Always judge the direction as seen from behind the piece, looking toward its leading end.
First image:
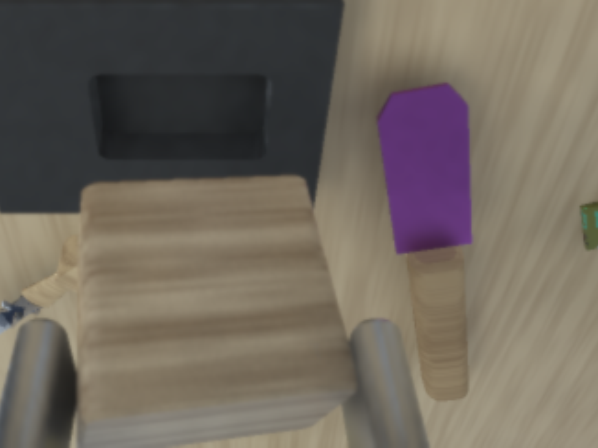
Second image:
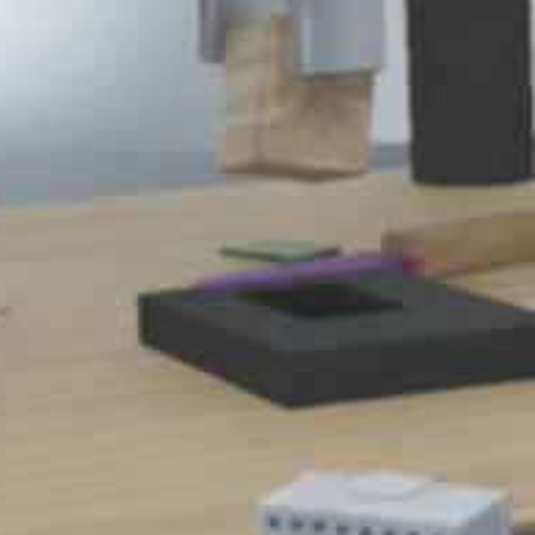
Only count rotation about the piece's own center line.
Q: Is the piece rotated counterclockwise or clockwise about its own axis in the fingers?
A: clockwise
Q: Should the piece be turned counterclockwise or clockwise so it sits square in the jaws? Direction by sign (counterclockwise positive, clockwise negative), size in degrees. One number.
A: 11
